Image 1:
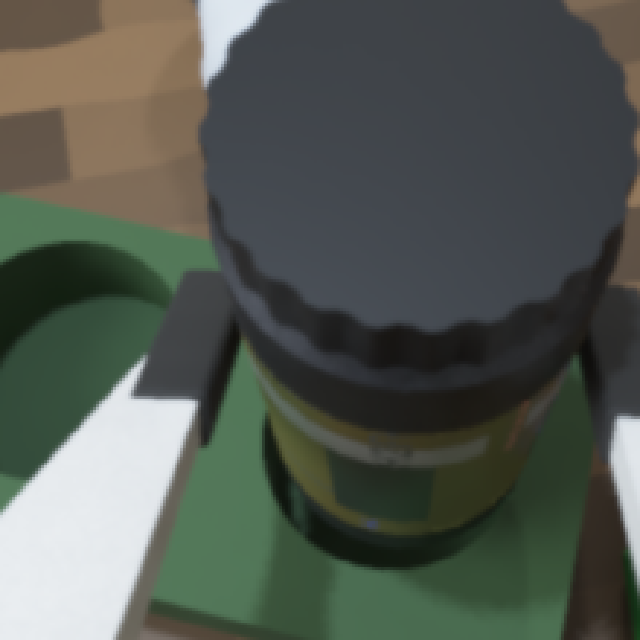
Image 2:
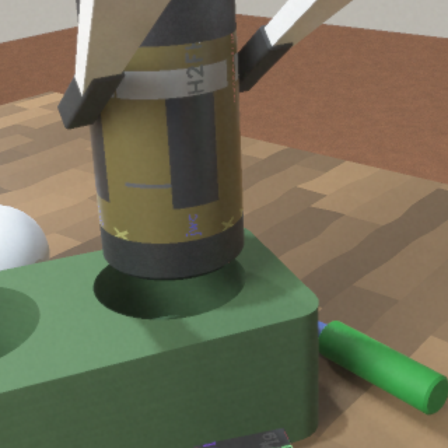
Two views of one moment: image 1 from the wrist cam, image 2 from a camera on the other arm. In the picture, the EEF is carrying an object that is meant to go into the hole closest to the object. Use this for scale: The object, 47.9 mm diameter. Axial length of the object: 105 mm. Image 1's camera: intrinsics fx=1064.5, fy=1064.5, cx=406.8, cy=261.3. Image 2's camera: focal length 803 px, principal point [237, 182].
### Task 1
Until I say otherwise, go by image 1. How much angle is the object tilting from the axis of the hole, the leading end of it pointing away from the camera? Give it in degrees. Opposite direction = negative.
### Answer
-1
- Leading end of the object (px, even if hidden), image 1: [404, 422]
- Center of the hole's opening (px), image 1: [391, 436]
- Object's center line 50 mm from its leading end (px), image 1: [409, 325]
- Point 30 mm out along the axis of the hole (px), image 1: [391, 391]
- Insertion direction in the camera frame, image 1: [-0.01, 0.42, 0.91]
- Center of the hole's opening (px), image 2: [170, 279]
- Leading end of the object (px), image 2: [174, 250]
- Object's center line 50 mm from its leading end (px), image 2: [164, 108]
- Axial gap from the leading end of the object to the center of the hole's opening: 10.4 mm
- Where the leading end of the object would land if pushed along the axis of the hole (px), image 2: [176, 277]
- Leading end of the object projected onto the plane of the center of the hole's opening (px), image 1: [404, 437]
